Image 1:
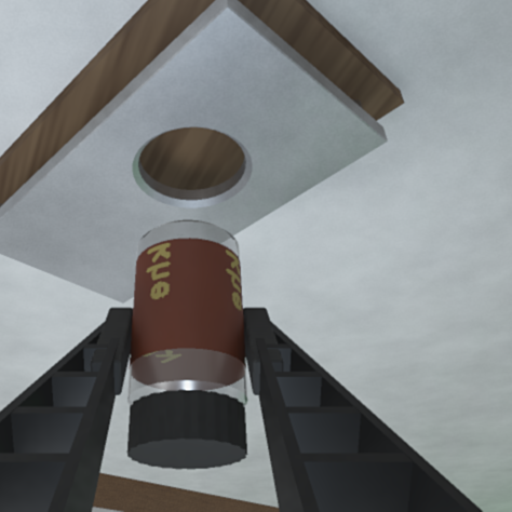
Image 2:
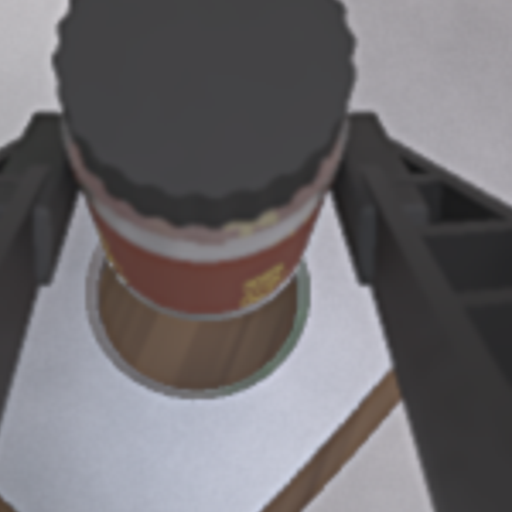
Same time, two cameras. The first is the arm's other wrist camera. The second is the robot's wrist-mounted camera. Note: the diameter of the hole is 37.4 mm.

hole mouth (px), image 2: (197, 291)
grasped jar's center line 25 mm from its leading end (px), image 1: (187, 315)

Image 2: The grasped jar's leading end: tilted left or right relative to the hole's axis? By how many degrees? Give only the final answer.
left, 1°
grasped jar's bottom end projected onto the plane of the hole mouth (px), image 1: (187, 182)
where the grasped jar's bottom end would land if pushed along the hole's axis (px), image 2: (207, 258)

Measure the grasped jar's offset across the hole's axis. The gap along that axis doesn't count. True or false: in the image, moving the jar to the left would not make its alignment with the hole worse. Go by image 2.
True

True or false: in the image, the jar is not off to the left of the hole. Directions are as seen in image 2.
True
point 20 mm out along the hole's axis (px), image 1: (193, 216)
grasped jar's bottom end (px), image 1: (188, 245)
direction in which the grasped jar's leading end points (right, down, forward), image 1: [0.00, -0.81, 0.58]
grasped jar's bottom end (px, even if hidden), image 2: (204, 224)
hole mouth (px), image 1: (192, 170)
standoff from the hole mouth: 27.1 mm
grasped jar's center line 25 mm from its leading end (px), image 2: (204, 176)

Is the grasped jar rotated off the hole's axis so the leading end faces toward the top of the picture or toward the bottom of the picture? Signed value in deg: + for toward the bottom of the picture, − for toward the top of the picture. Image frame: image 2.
+2

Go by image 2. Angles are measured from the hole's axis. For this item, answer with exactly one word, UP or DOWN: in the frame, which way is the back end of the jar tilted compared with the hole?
UP
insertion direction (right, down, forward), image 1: [-0.02, -0.80, 0.60]
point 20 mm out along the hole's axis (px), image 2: (194, 270)

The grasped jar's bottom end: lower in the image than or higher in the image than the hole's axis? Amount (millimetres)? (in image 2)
higher, 6.3 mm

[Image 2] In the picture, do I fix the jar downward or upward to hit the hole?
Fix it downward in the picture.
